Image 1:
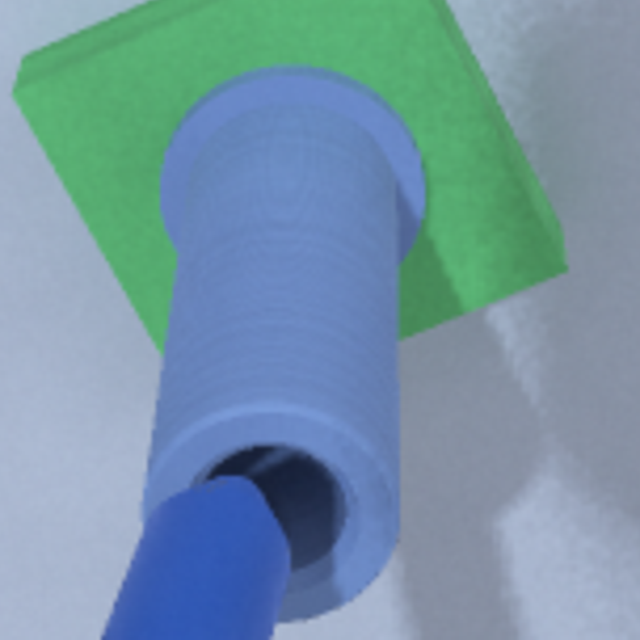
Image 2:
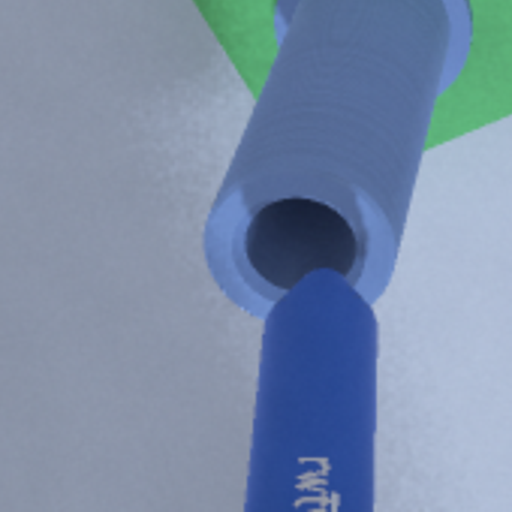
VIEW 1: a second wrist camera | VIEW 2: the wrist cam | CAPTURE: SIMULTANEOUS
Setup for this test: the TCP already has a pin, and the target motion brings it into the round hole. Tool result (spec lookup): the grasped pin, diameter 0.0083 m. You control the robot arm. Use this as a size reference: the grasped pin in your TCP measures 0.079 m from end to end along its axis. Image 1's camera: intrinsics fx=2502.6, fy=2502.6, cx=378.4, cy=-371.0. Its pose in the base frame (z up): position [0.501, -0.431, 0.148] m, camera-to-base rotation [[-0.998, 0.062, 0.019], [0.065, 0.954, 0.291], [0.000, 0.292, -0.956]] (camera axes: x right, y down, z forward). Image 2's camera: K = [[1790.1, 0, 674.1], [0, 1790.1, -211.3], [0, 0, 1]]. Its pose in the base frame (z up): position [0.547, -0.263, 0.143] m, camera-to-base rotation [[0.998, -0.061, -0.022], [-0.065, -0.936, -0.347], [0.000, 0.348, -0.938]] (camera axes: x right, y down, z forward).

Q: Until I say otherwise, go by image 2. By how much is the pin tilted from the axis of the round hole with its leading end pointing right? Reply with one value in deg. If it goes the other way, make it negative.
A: -8
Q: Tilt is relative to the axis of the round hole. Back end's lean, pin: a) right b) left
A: a
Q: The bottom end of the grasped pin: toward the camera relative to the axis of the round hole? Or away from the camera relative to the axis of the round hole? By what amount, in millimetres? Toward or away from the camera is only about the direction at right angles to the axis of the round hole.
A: away, 1 mm
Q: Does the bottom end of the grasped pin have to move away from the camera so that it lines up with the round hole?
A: no
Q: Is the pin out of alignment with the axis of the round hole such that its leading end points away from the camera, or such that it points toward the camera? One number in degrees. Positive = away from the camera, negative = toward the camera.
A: -1
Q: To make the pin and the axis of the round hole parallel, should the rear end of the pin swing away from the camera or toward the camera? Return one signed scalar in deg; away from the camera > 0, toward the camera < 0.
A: -1
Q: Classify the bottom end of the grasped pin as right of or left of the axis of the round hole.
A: right
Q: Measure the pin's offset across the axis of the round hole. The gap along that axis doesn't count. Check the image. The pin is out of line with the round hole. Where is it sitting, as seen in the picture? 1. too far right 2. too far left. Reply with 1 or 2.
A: 1
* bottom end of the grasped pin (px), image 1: [233, 503]
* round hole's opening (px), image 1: [270, 519]
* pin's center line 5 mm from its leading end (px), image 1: [215, 555]
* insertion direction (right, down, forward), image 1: [0.00, -0.29, 0.96]
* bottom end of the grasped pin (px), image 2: [323, 287]
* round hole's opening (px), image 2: [298, 251]
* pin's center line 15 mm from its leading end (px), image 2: [314, 428]
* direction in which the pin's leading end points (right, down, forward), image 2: [-0.14, -0.40, 0.91]
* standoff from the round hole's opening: 1 mm
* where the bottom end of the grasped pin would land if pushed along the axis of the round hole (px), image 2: [327, 275]
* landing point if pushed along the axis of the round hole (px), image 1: [234, 486]
